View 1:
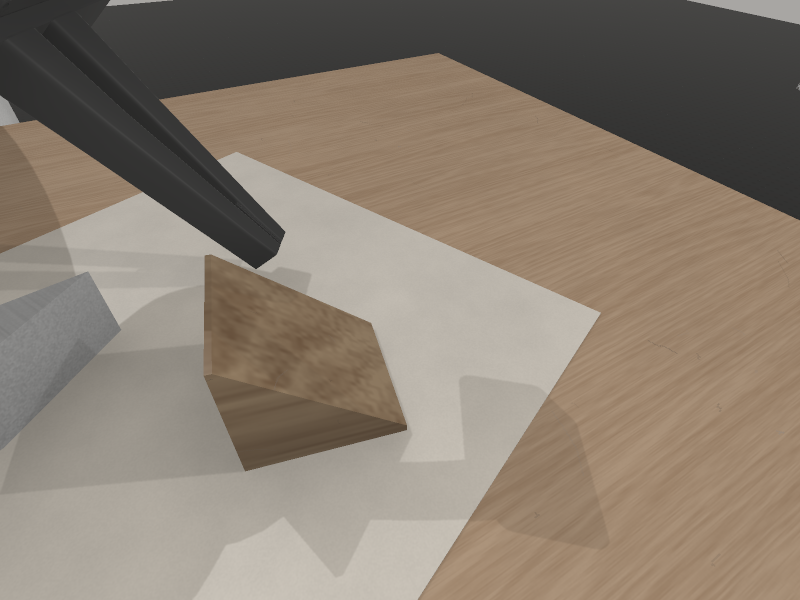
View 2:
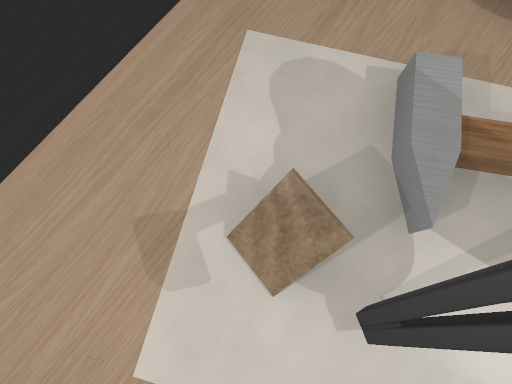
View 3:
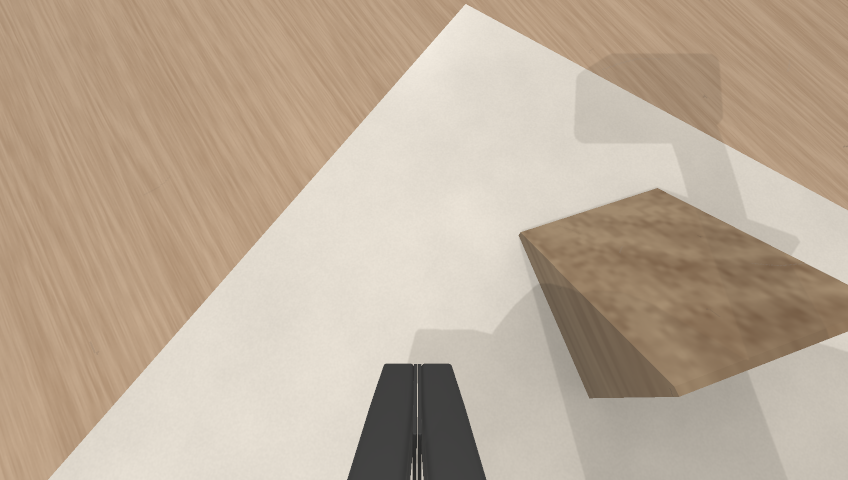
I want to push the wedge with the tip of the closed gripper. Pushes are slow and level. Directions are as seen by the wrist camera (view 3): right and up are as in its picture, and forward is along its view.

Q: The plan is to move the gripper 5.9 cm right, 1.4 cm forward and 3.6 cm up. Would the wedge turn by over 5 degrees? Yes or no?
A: Yes

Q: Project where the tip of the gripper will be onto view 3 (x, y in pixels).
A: (614, 251)

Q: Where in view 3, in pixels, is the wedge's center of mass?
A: (662, 299)

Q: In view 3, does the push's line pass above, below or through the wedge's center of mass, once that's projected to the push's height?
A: Above it
